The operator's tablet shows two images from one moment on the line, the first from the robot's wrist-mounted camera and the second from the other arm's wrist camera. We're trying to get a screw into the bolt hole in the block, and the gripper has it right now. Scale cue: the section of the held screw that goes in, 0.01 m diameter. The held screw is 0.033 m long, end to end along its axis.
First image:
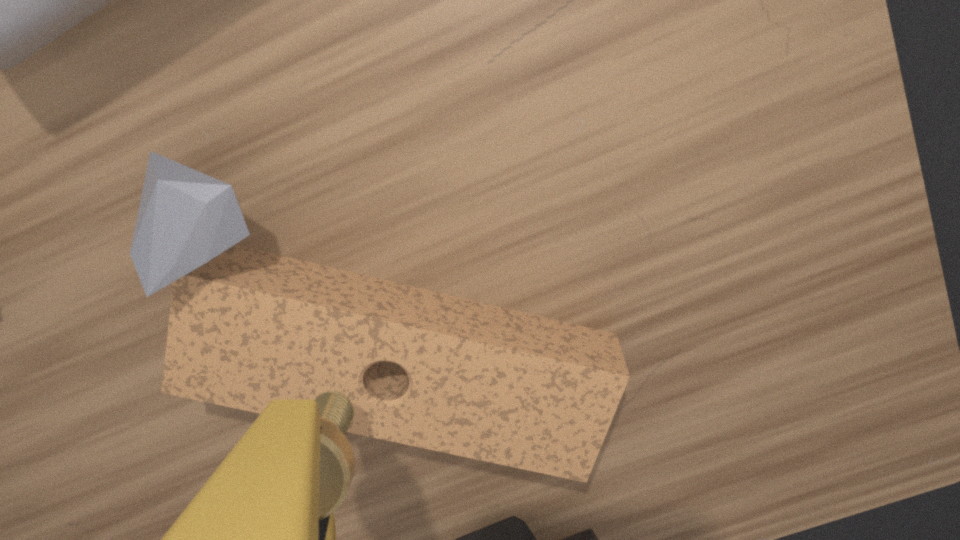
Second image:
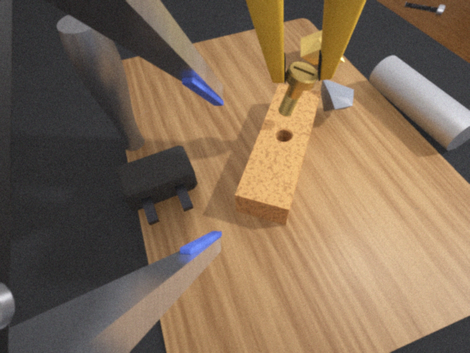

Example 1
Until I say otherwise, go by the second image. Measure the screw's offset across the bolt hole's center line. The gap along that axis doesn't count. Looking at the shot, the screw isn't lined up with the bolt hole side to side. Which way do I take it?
Right

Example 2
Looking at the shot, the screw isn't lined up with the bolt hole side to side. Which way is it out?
Left

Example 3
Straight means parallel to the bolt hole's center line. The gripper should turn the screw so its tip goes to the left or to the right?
So the tip goes to the right.

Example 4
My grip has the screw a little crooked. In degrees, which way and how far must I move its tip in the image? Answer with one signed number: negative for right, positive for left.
-13.7°

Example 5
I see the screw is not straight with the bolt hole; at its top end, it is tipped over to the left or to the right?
It is tipped to the right.

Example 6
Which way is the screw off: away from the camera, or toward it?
away

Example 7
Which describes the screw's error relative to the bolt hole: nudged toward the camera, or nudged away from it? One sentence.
It's nudged away from the camera.

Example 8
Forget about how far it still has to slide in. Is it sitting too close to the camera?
No
